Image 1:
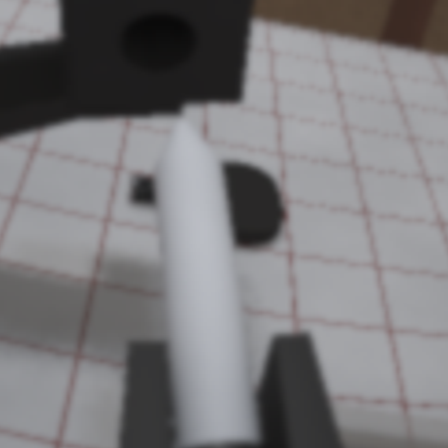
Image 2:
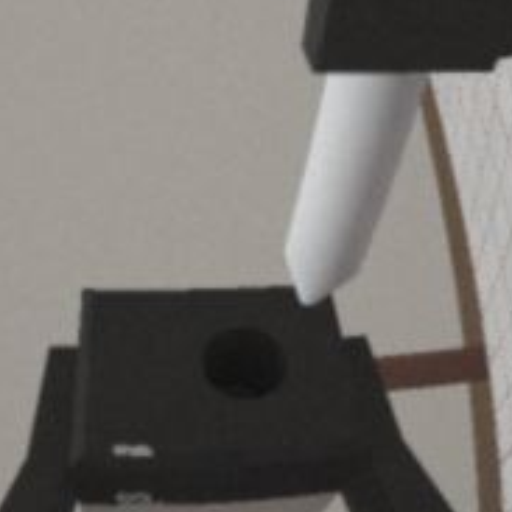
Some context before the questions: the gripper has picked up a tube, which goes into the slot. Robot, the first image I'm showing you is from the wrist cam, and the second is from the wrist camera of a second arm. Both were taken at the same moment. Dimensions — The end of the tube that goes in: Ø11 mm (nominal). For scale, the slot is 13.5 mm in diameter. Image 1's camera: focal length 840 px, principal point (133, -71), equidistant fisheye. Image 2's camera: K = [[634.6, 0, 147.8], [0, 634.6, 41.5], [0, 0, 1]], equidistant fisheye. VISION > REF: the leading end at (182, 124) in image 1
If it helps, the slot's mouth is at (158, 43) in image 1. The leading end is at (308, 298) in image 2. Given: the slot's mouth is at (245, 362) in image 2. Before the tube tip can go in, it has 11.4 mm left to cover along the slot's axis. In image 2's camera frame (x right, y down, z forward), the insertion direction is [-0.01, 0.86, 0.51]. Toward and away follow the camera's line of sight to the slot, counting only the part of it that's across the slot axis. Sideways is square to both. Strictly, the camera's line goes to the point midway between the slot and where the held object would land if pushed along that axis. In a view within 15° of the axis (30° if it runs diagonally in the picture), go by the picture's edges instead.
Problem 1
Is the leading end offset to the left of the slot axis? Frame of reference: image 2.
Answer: No

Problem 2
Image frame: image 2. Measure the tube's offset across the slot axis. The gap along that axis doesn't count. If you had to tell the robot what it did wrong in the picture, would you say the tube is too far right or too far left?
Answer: I'd say it's too far right.

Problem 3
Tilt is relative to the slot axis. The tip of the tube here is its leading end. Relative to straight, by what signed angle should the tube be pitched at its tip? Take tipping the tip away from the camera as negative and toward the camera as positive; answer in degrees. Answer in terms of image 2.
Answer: -2°

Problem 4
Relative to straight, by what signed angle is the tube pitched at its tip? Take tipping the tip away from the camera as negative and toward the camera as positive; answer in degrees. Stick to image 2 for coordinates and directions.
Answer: +2°

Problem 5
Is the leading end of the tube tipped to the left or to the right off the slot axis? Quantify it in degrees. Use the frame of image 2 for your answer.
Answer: 1° left

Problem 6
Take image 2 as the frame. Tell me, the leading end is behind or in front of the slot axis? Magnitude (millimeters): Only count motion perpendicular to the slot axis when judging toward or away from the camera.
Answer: 6.7 mm behind

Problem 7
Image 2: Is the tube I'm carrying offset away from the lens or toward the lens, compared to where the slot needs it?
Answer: It's offset away from the lens.

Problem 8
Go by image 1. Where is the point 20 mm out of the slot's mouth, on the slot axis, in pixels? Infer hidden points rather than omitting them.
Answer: (164, 127)

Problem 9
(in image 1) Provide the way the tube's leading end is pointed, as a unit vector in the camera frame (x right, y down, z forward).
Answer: [-0.04, -0.58, 0.82]

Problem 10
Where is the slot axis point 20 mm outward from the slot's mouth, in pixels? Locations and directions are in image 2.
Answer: (263, 286)

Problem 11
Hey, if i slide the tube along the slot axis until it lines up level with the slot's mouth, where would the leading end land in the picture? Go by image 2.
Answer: (295, 338)

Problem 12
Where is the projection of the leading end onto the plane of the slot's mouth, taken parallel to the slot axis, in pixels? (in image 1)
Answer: (178, 78)

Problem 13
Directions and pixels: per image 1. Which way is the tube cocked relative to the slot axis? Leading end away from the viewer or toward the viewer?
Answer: Toward

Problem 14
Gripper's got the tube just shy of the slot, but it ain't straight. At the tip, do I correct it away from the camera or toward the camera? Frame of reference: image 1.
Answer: Away
